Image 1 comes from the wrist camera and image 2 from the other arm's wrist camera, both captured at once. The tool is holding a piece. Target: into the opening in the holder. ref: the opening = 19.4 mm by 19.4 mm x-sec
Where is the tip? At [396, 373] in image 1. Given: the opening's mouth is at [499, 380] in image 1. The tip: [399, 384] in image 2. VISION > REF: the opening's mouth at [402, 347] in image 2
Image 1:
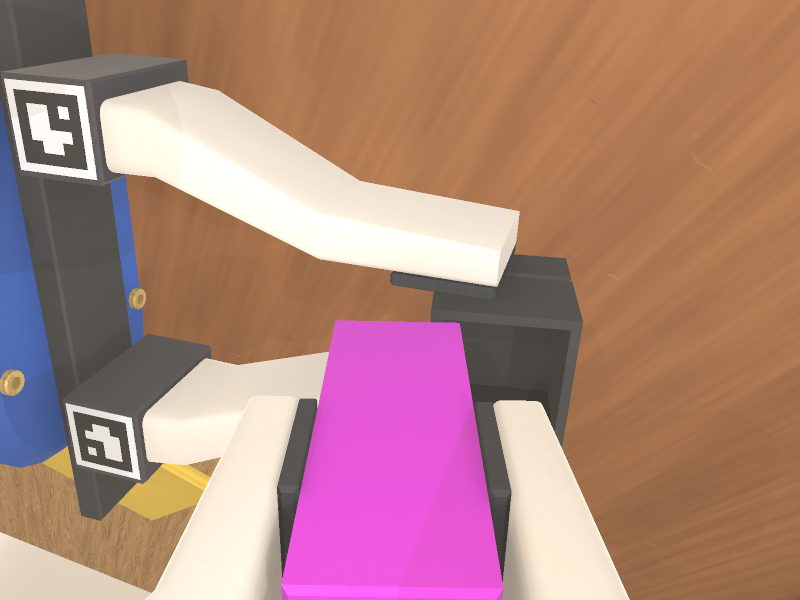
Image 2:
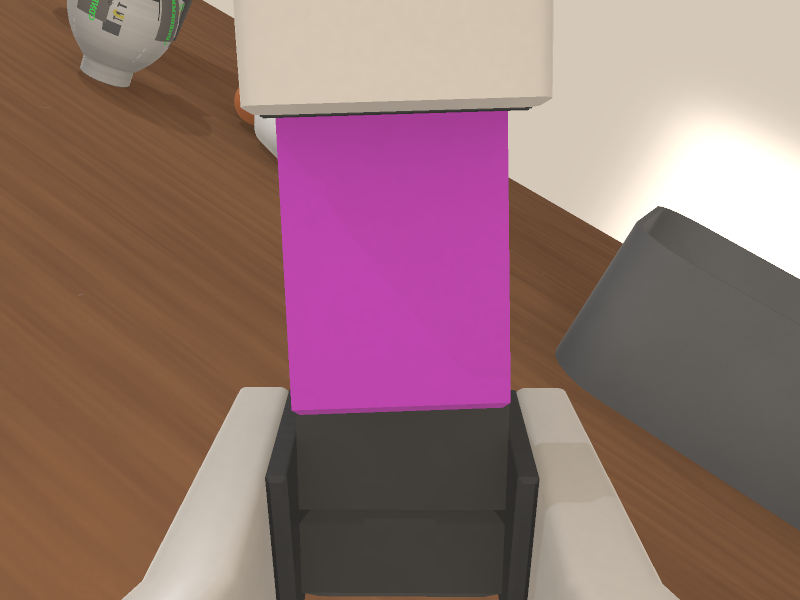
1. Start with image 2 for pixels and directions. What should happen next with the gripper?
Tilt the piece's back end 6° toward the viewer, pivoting on its tip. Shift the piece 16 mm away from the viewer. Then guide it straight in.
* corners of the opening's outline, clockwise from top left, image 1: [440, 319], [571, 330], [553, 437], [433, 425]
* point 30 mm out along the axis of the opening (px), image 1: [503, 513]
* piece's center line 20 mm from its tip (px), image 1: [395, 449]
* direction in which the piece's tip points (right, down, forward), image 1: [0.01, -0.40, 0.92]
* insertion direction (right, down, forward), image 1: [0.11, -0.42, 0.90]
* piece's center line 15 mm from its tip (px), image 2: [394, 230]
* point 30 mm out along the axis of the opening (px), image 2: [403, 85]
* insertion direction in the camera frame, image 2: [0.00, 0.97, 0.24]
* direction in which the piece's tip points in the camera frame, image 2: [0.03, 0.99, 0.14]
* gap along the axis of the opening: 1 mm
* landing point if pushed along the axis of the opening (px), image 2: [399, 397]
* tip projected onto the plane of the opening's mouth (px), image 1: [397, 369]

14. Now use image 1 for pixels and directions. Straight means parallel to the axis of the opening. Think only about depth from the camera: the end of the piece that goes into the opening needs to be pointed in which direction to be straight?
Toward the camera

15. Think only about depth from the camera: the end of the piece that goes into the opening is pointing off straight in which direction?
Away from the camera

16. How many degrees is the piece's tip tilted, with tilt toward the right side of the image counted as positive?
-6°

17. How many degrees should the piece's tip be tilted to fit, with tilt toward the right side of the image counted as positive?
6°
